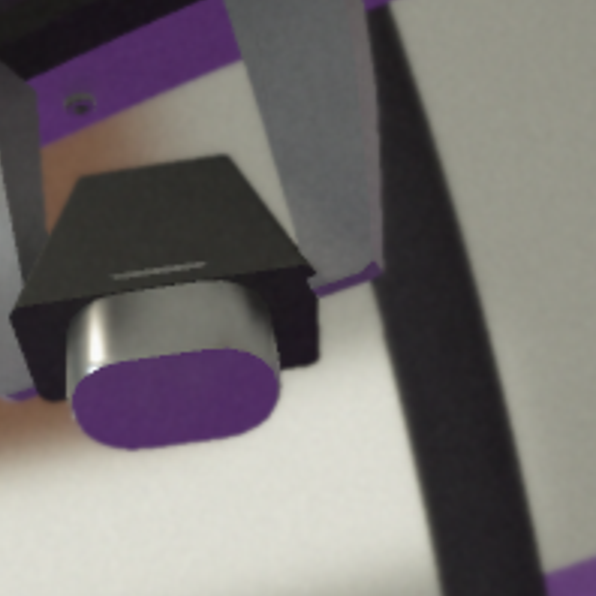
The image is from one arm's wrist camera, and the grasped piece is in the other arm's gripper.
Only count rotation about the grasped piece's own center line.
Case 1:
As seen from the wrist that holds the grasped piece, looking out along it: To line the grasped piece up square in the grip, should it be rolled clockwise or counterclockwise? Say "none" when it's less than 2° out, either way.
clockwise
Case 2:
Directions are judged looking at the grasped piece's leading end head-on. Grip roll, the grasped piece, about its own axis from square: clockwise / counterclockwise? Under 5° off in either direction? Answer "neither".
clockwise
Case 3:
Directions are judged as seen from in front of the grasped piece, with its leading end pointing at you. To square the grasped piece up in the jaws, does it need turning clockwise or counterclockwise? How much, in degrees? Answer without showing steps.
19° counterclockwise
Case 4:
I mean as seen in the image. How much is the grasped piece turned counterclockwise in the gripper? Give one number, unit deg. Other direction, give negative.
-19
